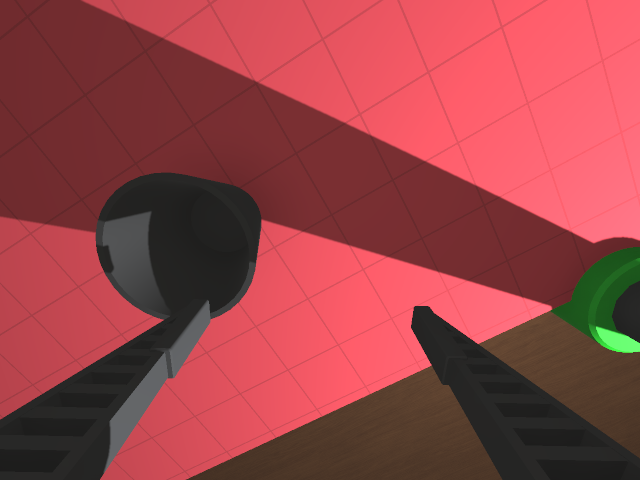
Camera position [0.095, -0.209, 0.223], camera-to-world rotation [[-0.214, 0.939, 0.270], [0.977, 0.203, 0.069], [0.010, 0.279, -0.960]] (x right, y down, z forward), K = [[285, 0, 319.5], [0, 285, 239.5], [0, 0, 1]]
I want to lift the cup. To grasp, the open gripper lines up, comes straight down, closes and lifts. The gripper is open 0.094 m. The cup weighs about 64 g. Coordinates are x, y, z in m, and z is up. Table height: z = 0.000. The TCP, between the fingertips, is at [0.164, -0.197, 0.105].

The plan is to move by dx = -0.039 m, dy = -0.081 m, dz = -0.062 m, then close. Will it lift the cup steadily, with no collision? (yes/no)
no

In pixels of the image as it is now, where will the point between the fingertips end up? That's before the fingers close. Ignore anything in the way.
[198, 182]

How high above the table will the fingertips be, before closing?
0.043 m
